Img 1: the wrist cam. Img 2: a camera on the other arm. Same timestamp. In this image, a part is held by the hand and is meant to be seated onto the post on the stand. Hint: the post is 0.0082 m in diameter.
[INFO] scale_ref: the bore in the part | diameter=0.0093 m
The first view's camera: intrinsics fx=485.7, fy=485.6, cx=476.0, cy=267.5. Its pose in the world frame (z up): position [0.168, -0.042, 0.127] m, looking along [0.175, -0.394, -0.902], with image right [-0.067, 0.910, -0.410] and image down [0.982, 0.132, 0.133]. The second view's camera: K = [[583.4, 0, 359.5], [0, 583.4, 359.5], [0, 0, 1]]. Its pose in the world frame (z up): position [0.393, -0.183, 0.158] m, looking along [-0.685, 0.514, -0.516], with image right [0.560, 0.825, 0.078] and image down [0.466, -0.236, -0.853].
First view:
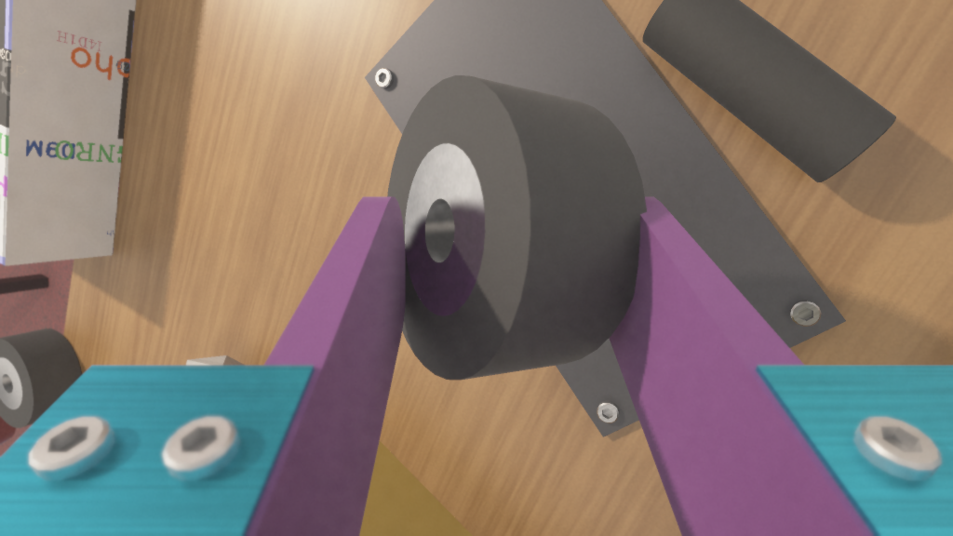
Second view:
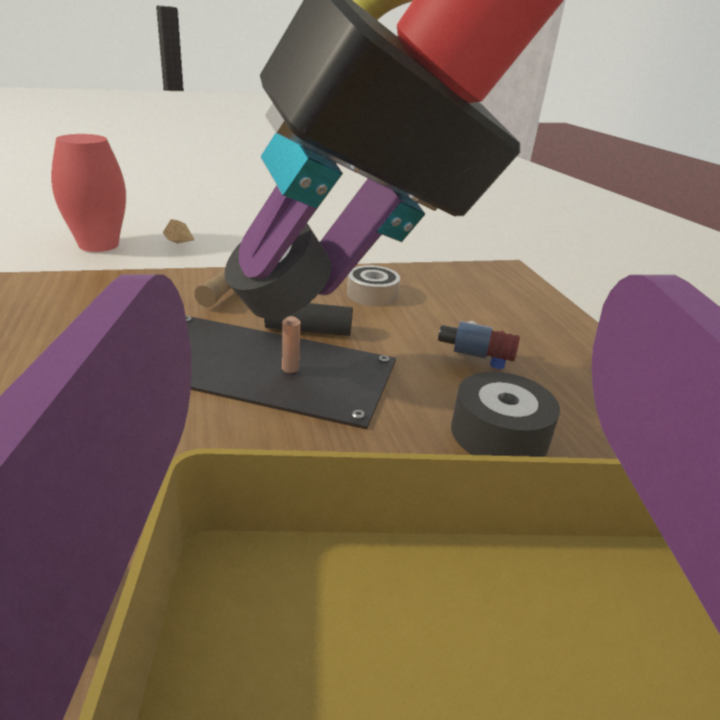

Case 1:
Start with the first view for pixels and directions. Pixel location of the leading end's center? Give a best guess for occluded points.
(544, 234)
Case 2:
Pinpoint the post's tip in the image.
(566, 240)
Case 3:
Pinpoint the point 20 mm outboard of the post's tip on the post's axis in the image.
(537, 250)
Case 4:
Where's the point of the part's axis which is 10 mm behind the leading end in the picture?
(495, 232)
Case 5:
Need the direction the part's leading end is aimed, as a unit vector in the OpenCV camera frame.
[0.85, -0.01, 0.53]
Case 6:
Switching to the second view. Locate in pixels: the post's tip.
(291, 318)
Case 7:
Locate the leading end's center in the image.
(289, 283)
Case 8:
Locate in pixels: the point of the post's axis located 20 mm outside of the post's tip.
(292, 279)
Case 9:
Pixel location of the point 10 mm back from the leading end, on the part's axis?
(278, 268)
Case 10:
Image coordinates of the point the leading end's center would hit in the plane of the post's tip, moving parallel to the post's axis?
(289, 316)
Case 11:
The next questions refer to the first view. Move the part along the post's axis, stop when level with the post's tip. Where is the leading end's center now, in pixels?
(568, 228)
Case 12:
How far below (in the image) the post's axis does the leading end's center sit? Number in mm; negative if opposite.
-2.5
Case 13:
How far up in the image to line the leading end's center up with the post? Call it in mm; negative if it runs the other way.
-2.5
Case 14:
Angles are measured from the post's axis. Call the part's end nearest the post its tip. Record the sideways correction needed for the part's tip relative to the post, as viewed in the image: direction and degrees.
Left, 34°
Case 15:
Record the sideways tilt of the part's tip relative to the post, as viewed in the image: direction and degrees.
Right, 34°
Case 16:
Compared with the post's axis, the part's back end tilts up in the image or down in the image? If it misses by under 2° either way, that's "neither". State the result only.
Up
